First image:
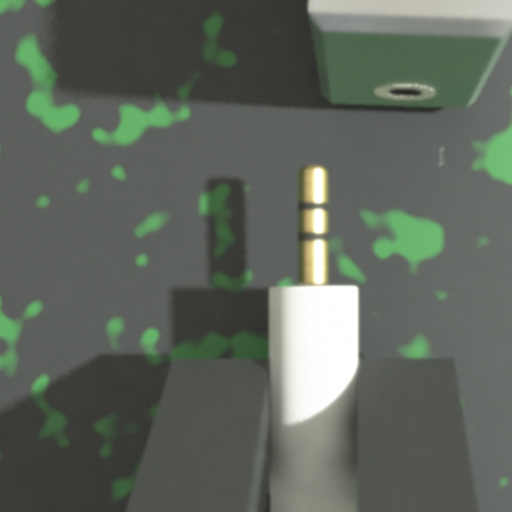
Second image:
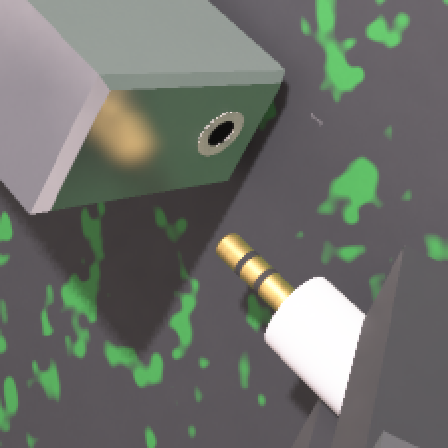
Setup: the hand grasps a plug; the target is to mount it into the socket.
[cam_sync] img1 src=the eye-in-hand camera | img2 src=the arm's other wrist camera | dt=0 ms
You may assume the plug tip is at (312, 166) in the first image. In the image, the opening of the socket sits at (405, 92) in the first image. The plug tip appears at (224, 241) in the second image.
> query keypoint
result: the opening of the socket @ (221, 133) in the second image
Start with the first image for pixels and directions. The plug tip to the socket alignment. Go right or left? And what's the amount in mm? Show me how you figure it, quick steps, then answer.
Tip at (312, 166), socket at (405, 92)
Gap along the axis ≈ 9.3 mm
Pushed straight in, it lands at (315, 87)
Its miss has a component of 89.6 px left
Scale that way ≈ 8.55 px/mm
Offset = 89.6 / 8.55 = 10.5 mm
So: Right, 10.5 mm
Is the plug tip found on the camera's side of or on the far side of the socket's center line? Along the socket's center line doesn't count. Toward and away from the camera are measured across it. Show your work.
The first image: tip at (312, 166), socket at (405, 92)
The second image: tip at (224, 241), socket at (221, 133)
Let g be the gap along the axis, d the offset away from the first image's camera, and s the offset to the right in the first image
s ≈ -10.5 mm
In the first image it looks 8.7 mm out along the axis: 0.97 g + 0.24 d + 0.01 s = 8.7
In the second image it looks 9.4 mm across the axis (down is positive): -0.53 d - 0.85 s = 9.4
Solving: g = 9.3 mm, d = -0.9 mm
So: Camera's side
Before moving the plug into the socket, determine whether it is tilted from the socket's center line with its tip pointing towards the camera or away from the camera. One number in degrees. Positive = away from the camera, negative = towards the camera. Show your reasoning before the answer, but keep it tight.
Tip at (312, 166)
30 mm back along its center line: (313, 424)
If it were straight, that would be at (304, 424)
The difference has a component of 0.6 px away from the camera
At about 1.07 px/mm, that's 0.6 / 1.07 = 0.6 mm
Its back end leans asin(0.6 / 30) = 1° that way, so its tip points towards the camera
So: -1
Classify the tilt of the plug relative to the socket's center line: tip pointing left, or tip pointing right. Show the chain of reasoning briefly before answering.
Tip at (312, 166)
30 mm back along its center line: (313, 424)
If it were straight, that would be at (304, 424)
The difference has a component of 9.5 px right
At about 8.56 px/mm, that's 9.5 / 8.56 = 1.1 mm
Its back end leans asin(1.1 / 30) = 2° that way, so its tip points left
So: Left
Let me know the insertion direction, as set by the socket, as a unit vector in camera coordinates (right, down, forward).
[0.03, -1.00, 0.00]
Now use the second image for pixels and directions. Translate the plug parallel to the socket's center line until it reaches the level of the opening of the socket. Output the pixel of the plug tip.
(182, 197)
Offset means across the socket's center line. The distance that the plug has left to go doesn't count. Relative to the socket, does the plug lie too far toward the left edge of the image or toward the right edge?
It lies too far toward the left edge.
